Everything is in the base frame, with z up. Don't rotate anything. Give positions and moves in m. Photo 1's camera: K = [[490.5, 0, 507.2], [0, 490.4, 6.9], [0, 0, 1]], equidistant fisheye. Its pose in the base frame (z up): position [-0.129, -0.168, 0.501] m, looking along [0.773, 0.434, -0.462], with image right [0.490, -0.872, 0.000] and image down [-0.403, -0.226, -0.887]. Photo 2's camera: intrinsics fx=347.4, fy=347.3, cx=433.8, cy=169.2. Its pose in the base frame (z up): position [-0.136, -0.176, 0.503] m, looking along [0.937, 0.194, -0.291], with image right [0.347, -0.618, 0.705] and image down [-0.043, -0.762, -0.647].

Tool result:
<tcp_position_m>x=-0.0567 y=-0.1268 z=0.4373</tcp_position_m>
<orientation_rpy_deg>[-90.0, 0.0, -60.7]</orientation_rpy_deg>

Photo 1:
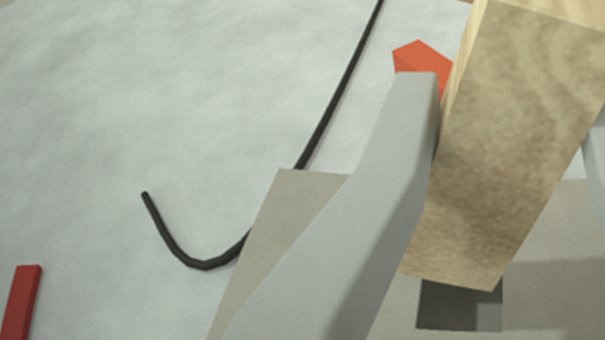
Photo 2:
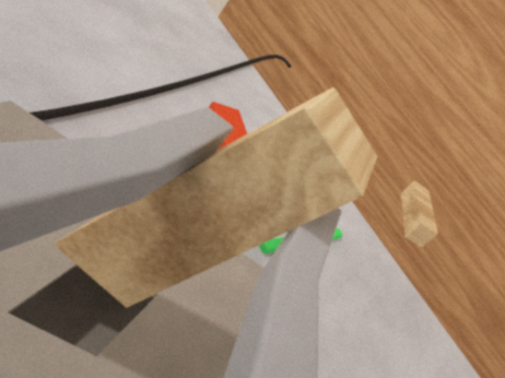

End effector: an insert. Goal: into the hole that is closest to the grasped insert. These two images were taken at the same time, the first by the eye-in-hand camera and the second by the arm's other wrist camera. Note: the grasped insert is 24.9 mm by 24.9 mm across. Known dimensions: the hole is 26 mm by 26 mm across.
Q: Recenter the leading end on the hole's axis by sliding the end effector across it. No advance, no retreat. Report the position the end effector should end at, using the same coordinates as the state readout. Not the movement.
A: x=-0.0562 y=-0.1284 z=0.4373
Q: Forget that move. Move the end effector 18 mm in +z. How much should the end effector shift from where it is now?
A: x=0.0000 y=0.0000 z=0.0180
